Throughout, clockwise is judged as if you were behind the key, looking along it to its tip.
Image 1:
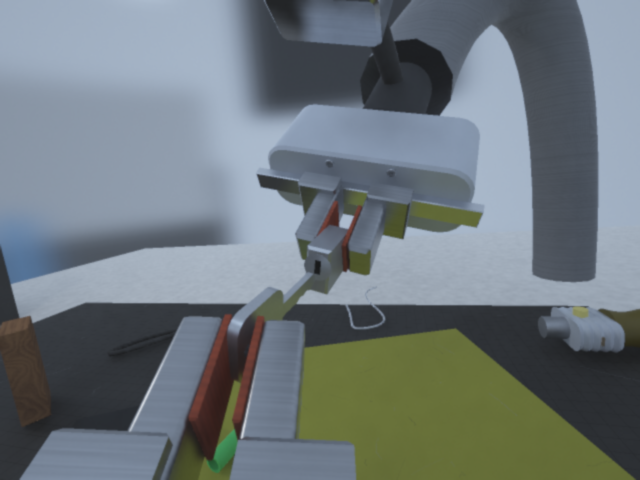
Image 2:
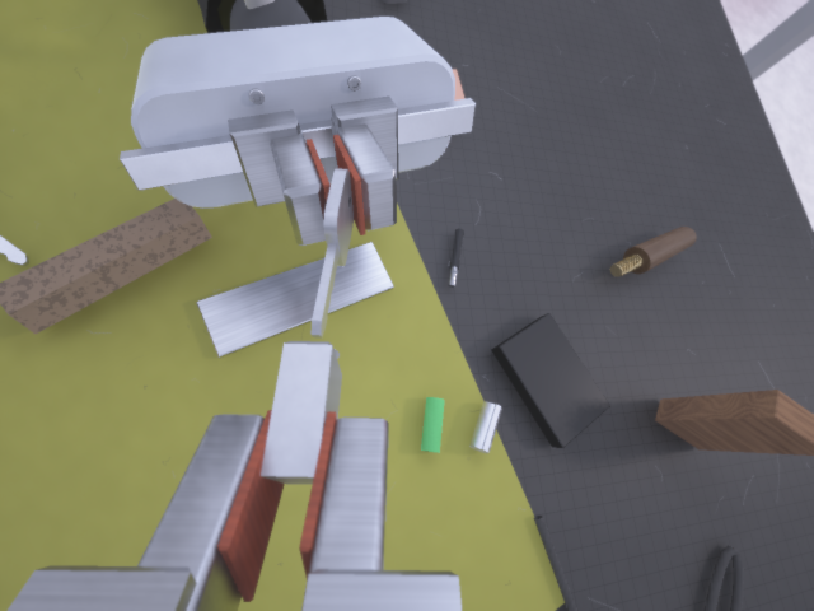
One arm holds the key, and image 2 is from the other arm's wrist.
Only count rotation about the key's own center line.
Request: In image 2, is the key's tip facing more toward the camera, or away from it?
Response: Toward
